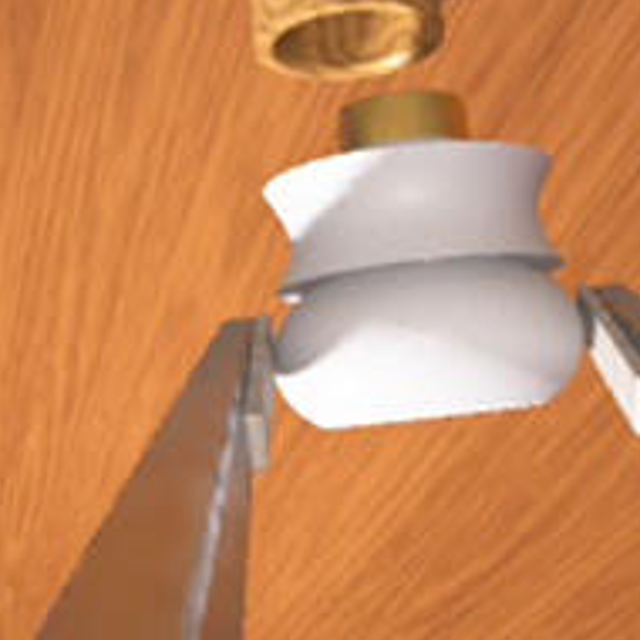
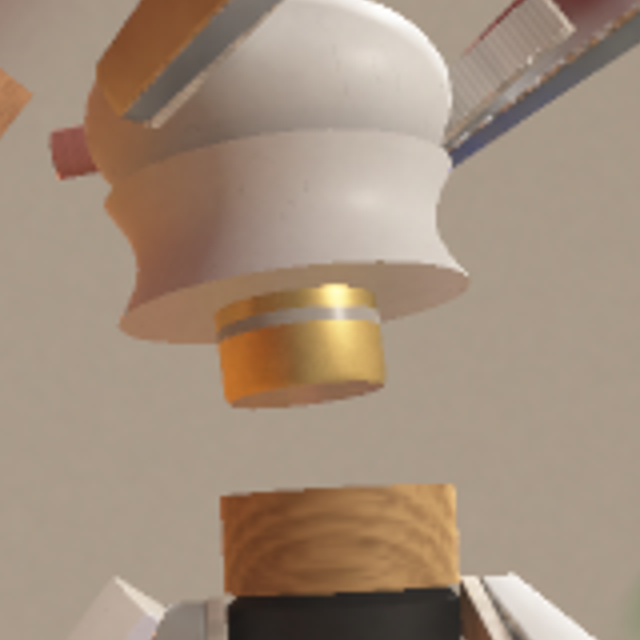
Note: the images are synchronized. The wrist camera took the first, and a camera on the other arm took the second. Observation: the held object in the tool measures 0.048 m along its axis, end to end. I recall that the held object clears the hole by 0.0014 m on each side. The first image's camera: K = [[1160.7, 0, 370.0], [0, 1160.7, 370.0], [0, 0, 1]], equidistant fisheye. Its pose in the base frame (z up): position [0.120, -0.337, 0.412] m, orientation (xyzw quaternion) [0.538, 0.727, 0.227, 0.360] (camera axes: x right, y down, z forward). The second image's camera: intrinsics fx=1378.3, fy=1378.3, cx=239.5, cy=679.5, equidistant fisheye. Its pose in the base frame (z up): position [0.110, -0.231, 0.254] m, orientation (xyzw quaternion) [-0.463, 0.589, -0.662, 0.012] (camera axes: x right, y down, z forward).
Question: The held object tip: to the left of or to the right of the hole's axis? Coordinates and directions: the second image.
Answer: Left

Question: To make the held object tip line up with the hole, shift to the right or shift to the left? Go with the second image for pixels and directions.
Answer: Right

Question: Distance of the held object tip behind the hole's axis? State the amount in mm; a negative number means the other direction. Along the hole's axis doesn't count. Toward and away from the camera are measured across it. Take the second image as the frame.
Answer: -6

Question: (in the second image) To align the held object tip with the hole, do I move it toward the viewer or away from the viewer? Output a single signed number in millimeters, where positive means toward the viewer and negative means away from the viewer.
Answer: -6

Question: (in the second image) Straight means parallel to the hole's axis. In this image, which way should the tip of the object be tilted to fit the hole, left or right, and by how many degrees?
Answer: Left, 4 degrees

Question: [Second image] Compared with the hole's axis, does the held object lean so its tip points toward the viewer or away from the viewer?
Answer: Toward

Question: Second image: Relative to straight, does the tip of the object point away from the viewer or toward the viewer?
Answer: toward
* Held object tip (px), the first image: (400, 108)
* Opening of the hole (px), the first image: (350, 44)
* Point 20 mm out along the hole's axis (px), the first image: (362, 160)
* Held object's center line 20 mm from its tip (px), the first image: (415, 232)
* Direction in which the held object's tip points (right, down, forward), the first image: [-0.11, -0.99, 0.05]
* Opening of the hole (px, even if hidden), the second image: (337, 491)
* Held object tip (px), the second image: (306, 395)
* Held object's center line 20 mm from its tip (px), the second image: (286, 243)
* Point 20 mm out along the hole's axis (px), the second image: (328, 339)
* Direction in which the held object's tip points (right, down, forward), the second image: [0.13, 0.99, 0.07]
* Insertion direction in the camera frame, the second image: [0.05, 0.99, 0.10]
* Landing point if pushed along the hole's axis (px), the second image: (311, 490)
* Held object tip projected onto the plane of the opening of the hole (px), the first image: (392, 38)

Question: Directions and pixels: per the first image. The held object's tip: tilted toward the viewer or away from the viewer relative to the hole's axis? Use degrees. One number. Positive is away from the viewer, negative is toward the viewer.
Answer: -5

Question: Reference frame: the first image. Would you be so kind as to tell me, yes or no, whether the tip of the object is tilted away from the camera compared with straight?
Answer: No
